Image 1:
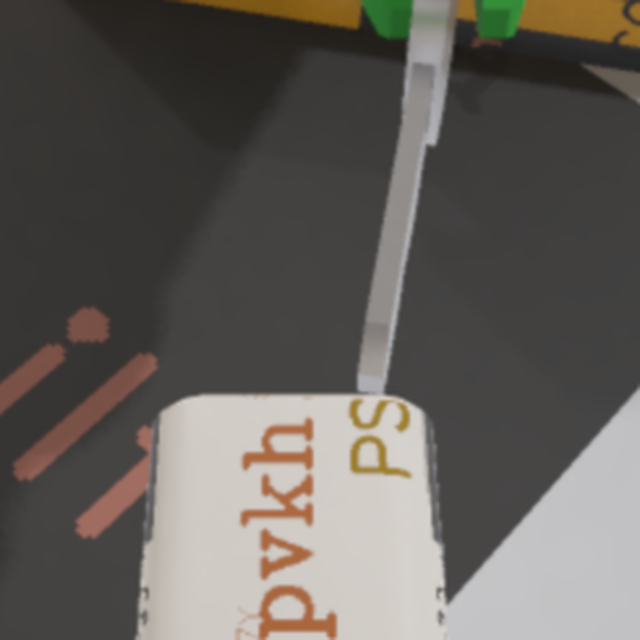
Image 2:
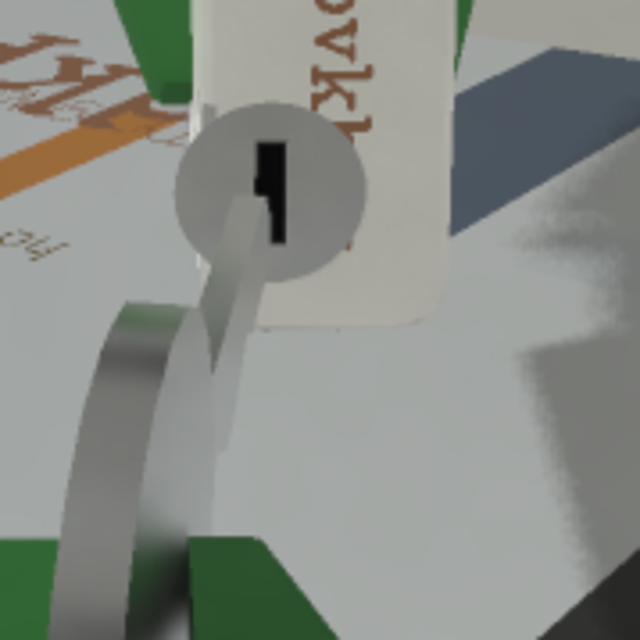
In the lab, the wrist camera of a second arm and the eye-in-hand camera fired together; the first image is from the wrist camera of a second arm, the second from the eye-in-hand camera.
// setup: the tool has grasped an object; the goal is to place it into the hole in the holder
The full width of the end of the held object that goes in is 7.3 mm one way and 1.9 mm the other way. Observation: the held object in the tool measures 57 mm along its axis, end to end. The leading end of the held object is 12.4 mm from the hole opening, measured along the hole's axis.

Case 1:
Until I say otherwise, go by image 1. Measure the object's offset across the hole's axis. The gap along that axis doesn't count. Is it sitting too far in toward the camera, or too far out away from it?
Too far in toward the camera
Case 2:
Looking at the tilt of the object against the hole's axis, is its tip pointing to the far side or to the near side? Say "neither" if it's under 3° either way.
neither
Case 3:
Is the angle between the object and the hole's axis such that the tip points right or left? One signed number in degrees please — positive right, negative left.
-10
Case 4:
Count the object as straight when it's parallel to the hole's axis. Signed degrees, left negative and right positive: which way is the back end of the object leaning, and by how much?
+10°
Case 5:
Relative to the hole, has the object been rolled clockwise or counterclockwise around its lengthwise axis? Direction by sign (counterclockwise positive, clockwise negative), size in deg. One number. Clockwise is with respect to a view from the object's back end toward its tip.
0
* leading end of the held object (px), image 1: (370, 384)
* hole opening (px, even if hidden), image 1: (348, 554)
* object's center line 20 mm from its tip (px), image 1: (406, 181)
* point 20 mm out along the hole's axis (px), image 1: (342, 325)
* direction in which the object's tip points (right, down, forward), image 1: [-0.18, 0.77, -0.62]
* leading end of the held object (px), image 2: (255, 231)
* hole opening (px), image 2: (270, 193)
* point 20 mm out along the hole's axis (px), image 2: (292, 329)
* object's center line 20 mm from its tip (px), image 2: (211, 380)
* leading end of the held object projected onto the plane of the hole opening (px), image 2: (244, 154)
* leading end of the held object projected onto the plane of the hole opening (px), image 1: (376, 534)
